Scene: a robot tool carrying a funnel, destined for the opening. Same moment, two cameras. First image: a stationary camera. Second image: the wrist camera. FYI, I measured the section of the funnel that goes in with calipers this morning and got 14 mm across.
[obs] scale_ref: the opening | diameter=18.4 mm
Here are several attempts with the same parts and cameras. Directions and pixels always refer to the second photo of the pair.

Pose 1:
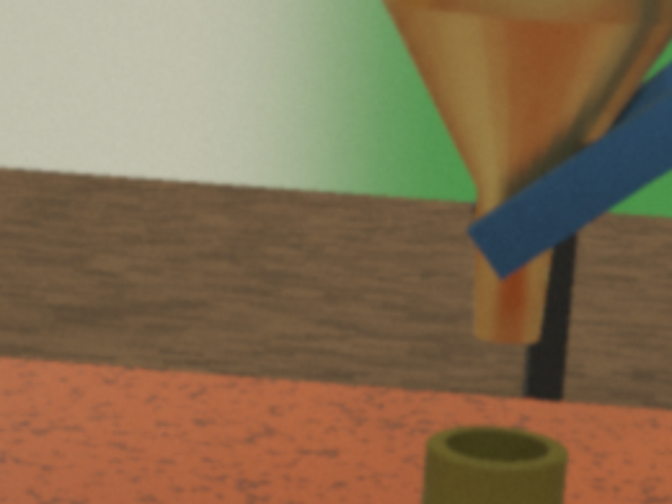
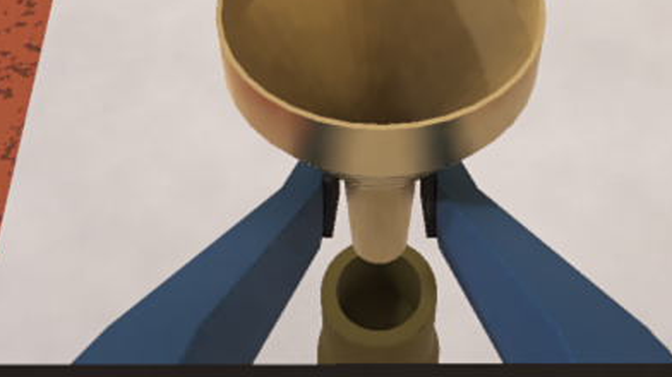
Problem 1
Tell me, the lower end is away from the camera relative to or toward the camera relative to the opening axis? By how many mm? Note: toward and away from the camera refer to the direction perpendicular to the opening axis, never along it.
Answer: 0.0 mm
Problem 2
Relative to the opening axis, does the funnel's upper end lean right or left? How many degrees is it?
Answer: 0°

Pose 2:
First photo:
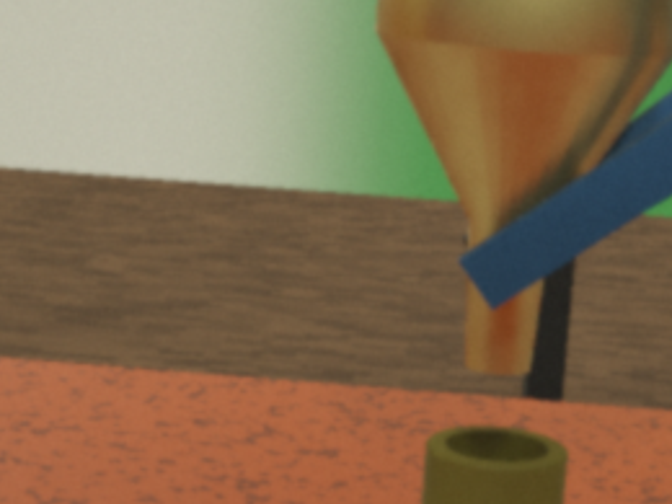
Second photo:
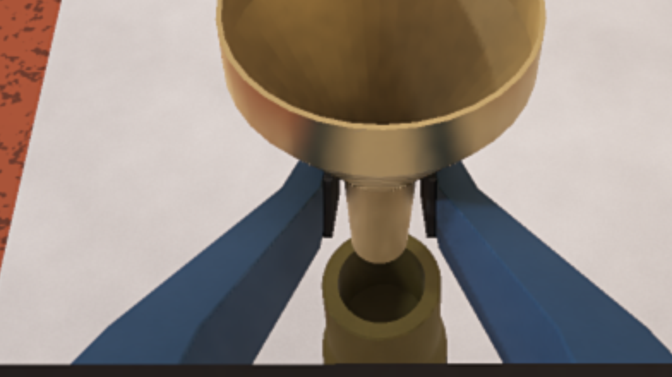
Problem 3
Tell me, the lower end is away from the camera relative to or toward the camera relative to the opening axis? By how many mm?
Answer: away, 1.1 mm
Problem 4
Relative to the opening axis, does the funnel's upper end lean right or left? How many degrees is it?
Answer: right, 2°

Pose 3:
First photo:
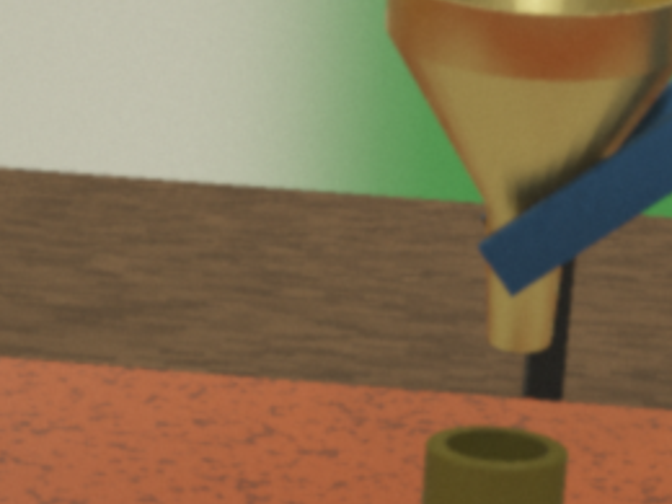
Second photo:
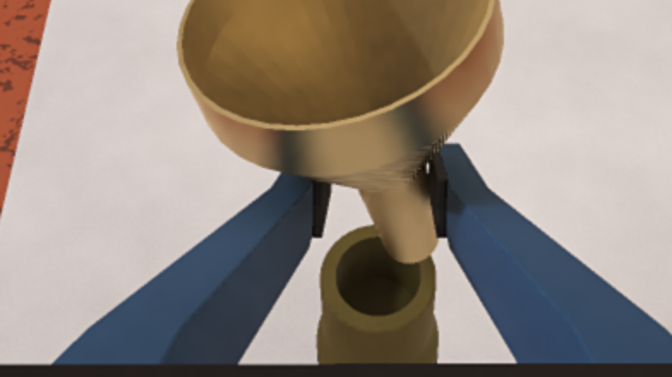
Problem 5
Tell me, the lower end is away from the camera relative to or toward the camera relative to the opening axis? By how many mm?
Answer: toward, 2.0 mm
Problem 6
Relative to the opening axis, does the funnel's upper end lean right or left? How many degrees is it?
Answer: left, 12°

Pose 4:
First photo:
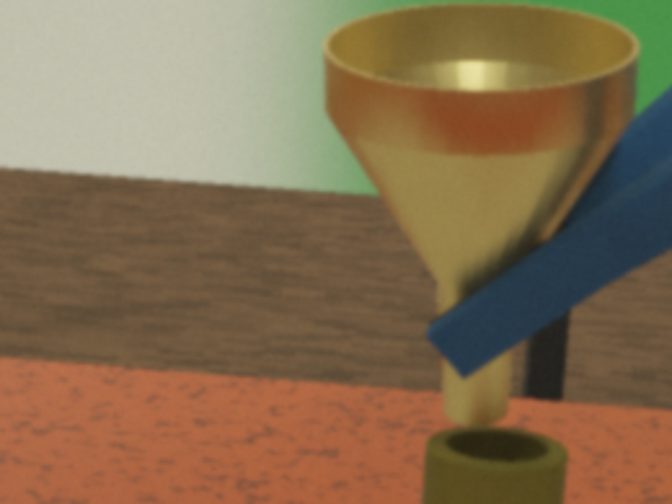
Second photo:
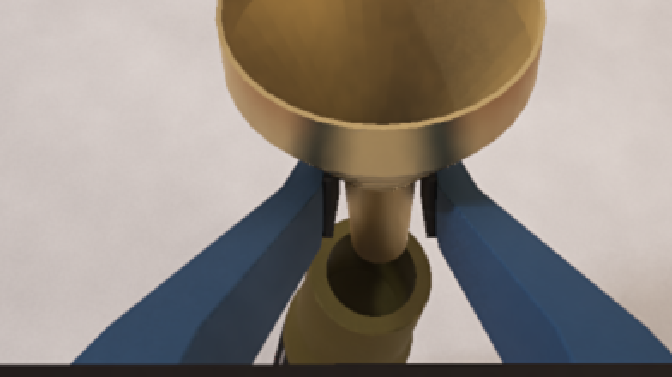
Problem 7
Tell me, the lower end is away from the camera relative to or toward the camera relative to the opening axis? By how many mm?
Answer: away, 4.1 mm
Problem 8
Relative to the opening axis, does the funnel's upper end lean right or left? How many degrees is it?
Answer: left, 11°

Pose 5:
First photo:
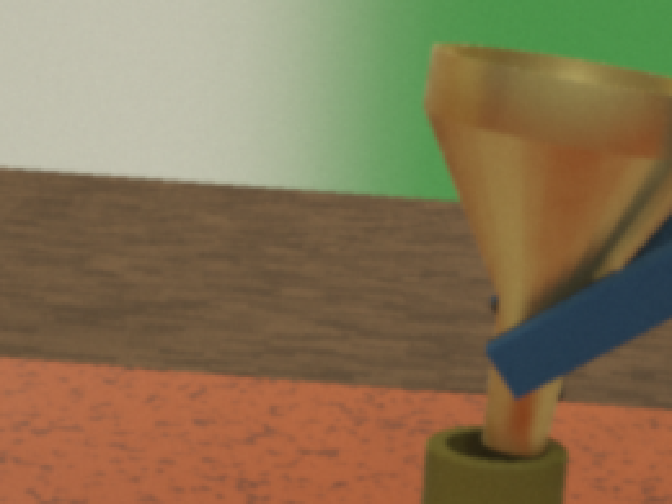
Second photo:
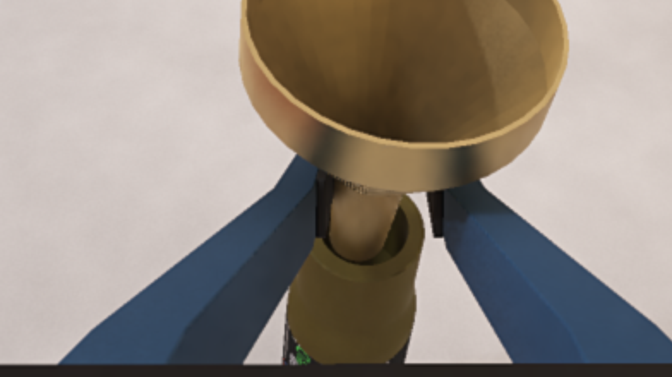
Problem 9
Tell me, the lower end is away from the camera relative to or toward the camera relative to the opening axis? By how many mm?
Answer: toward, 3.0 mm
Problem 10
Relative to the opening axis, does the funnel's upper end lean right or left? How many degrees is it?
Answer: right, 2°

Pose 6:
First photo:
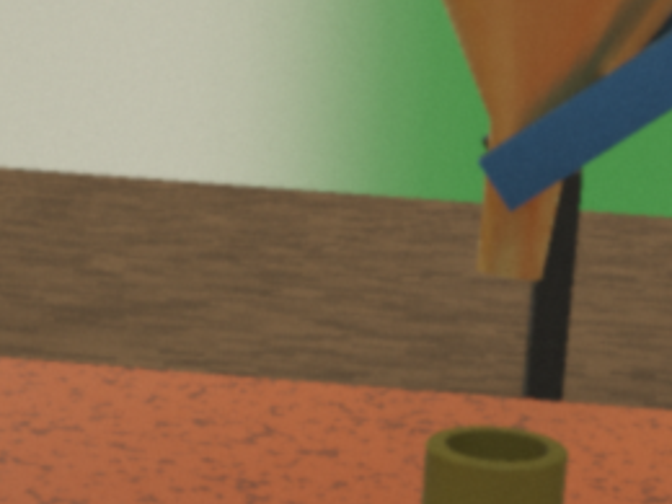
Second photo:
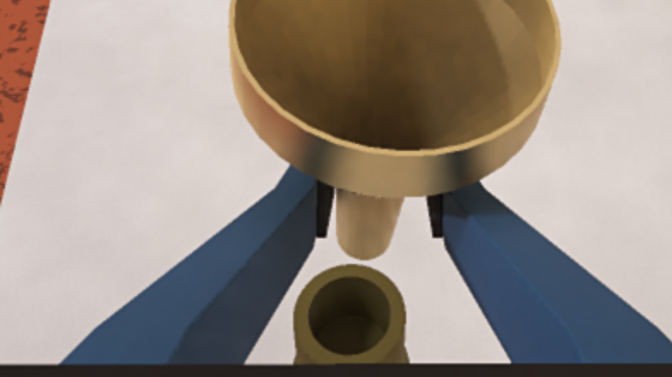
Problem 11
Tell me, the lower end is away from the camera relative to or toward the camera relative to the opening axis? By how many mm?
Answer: away, 0.4 mm
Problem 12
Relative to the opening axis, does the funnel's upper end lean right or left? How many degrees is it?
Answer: right, 5°
